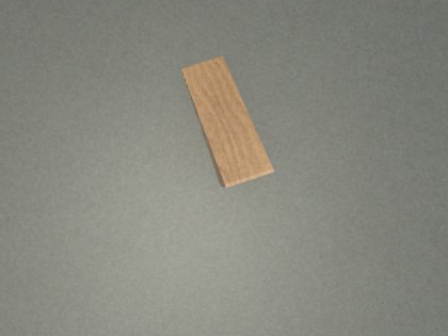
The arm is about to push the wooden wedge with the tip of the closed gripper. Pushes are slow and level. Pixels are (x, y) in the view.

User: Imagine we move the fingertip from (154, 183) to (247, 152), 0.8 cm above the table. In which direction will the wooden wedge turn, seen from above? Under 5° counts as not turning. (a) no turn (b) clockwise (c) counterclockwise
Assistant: c
